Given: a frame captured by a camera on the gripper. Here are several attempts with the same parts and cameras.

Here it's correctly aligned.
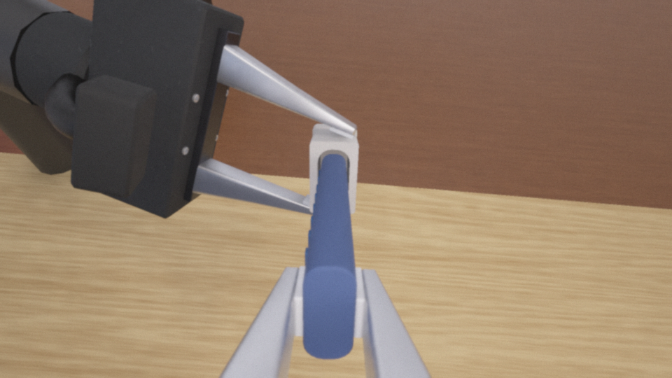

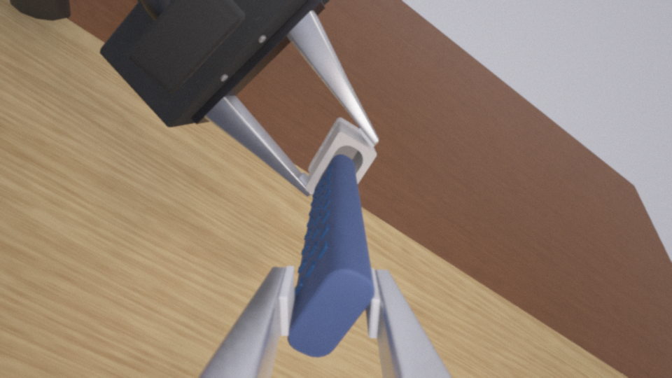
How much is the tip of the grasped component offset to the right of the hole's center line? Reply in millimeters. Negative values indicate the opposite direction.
-4
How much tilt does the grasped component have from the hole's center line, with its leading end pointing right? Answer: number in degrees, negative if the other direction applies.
0
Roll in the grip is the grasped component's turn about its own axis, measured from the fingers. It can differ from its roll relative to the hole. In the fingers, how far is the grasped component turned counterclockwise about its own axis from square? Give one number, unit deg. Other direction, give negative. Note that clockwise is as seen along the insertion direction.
-29
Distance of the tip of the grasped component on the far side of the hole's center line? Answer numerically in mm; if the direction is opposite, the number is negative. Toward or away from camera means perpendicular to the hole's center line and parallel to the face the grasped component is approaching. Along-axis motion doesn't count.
-1
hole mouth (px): (340, 171)
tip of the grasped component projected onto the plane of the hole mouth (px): (334, 170)

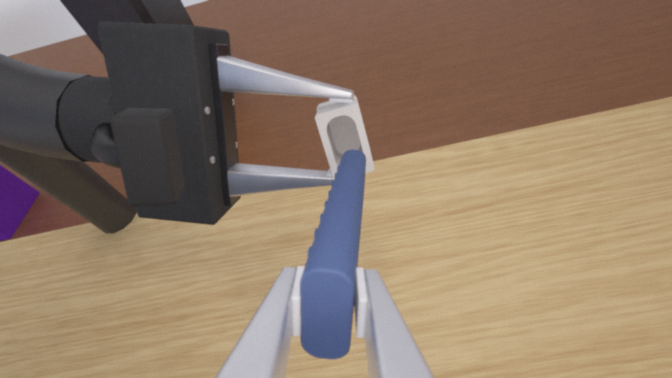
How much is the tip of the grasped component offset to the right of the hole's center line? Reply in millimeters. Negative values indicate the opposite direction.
4
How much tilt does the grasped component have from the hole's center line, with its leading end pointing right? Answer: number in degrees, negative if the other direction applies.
6
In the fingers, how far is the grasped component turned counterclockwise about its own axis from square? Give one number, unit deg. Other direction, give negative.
0
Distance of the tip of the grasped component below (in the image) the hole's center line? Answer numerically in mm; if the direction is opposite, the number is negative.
14
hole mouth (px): (345, 143)
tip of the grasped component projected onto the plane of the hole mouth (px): (351, 164)

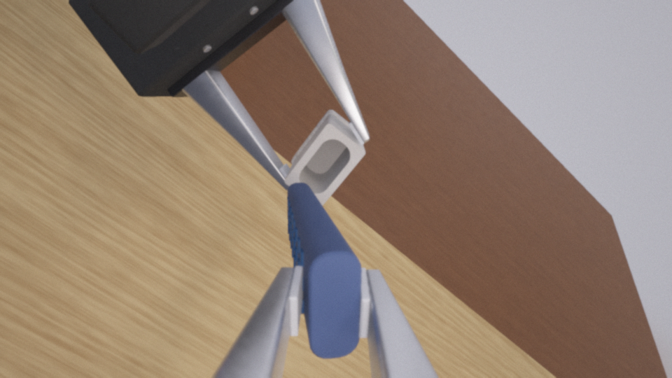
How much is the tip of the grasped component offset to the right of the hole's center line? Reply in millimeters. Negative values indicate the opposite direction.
-10
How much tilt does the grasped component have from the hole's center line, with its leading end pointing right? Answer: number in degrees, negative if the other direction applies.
-9
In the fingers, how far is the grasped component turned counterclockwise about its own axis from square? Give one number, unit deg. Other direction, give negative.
1
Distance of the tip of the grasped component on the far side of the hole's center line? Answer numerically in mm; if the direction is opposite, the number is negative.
28
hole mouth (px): (324, 167)
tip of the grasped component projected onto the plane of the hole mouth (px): (300, 205)

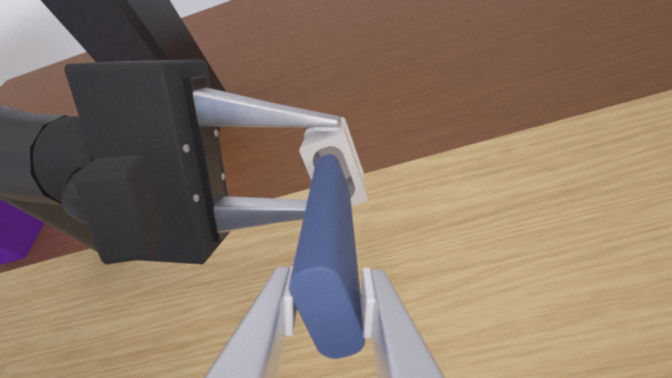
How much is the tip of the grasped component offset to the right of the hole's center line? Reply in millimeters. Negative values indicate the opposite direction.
-1
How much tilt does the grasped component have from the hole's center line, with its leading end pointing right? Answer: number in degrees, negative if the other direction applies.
0
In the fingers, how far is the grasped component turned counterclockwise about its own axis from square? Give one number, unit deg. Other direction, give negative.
21
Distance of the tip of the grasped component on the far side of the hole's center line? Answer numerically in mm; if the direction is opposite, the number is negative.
2
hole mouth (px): (334, 175)
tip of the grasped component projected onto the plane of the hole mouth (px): (333, 178)
